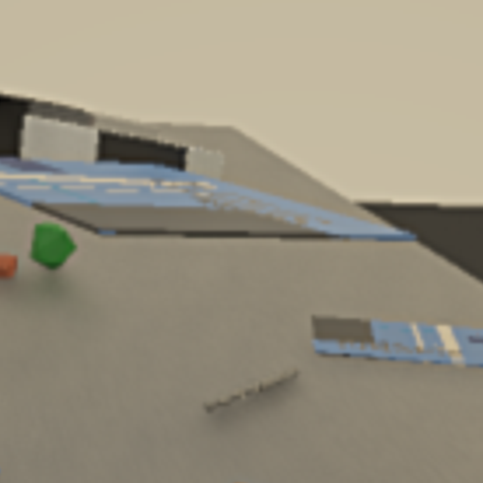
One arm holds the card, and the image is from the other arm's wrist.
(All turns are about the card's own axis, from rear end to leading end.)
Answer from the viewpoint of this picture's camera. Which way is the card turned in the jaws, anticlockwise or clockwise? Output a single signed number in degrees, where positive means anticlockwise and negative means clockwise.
6.1
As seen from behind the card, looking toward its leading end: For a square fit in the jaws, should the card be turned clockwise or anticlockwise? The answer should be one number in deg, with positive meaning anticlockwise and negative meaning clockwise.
6.1
